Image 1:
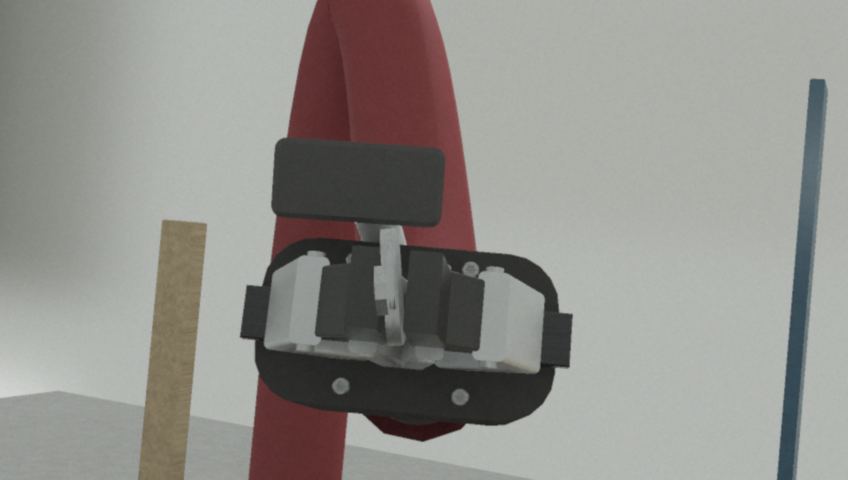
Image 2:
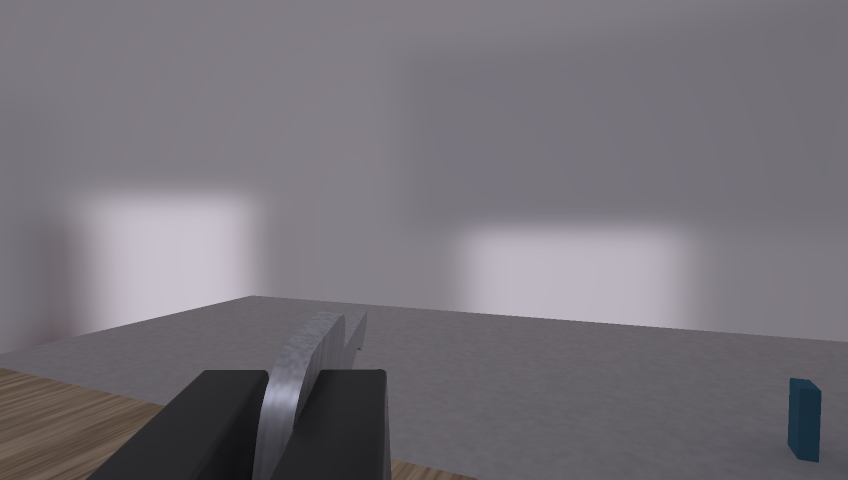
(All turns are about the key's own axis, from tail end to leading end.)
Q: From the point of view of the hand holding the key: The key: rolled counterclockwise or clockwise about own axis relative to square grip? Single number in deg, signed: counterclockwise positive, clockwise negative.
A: -9
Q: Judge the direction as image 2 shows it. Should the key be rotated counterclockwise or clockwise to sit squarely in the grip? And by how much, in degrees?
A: 9 deg counterclockwise
